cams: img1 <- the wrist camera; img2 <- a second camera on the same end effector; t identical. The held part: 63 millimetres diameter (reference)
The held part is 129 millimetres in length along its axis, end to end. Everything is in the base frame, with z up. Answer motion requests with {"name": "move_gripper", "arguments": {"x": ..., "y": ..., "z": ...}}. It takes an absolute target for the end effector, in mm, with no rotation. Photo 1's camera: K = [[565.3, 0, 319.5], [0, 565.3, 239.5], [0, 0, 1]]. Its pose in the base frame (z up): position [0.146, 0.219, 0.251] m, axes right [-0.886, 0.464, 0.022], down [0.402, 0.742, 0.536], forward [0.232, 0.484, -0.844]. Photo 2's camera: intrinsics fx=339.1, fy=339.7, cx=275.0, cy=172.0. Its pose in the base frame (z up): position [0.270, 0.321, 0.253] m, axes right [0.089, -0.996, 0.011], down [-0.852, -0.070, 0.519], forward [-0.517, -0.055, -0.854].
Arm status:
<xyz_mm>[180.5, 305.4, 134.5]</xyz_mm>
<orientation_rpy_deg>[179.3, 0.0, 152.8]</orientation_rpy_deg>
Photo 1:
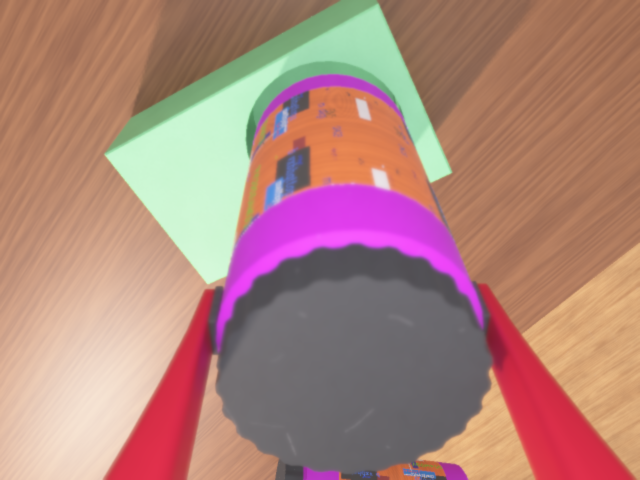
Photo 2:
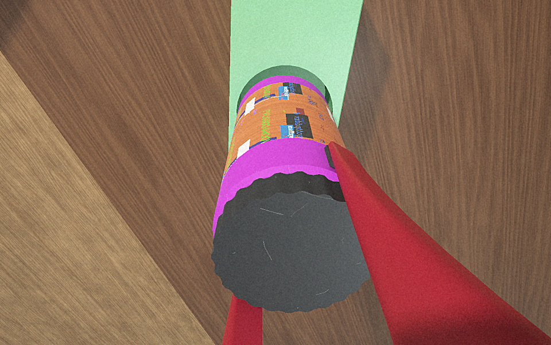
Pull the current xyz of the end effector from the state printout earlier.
[180.5, 305.4, 134.5]
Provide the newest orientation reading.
[179.3, 0.0, 152.8]
